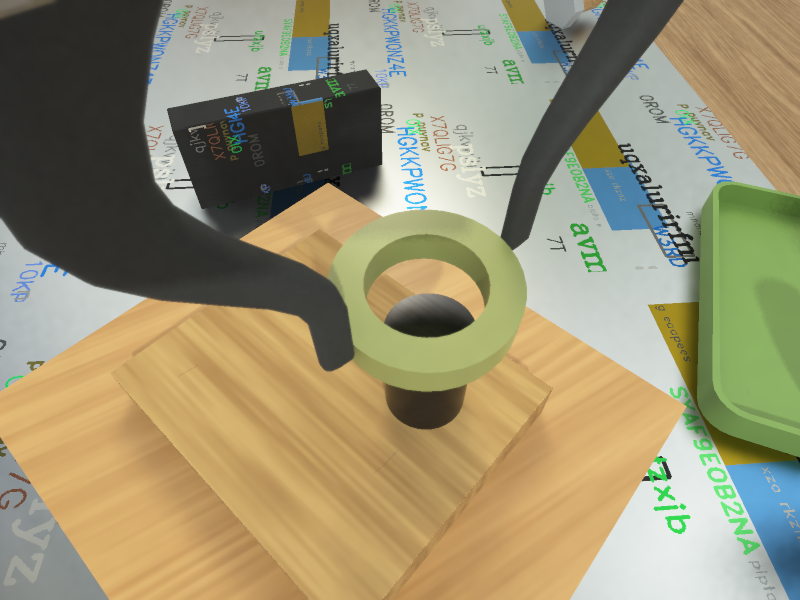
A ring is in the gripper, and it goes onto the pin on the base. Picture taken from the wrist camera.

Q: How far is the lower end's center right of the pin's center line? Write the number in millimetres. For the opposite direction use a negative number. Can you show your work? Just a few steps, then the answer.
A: Lower end at (425, 305), pin at (430, 329)
Gap along the axis ≈ 11.7 mm
Pushed straight on, it lands at (422, 334)
Its miss has a component of 7.0 px left
Scale that way ≈ 4.03 px/mm
Offset = 7.0 / 4.03 = 1.7 mm
So: -1.7
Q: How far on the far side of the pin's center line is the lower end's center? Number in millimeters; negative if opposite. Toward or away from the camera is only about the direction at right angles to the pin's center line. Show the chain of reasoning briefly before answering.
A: Lower end at (425, 305), pin at (430, 329)
Gap along the axis ≈ 11.7 mm
Pushed straight on, it lands at (422, 334)
Its miss has a component of 6.0 px towards the camera
Scale that way ≈ 3.27 px/mm
Offset = 6.0 / 3.27 = 1.8 mm
So: -1.8
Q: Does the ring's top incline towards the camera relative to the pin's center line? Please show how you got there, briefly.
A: If it were straight, the ring would be seen about 39° from end-on
It's seen about 33° from end-on
Its top leans 39 - 33 = 6° towards the camera, so its lower end points away from the camera
So: yes
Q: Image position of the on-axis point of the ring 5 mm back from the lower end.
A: (425, 293)
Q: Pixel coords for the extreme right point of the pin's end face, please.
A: (477, 333)
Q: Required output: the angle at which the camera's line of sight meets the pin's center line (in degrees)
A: 36°
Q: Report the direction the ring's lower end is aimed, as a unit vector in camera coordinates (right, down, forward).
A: [0.00, 0.55, 0.83]
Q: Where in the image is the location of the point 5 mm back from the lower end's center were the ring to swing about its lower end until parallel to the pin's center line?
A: (426, 291)
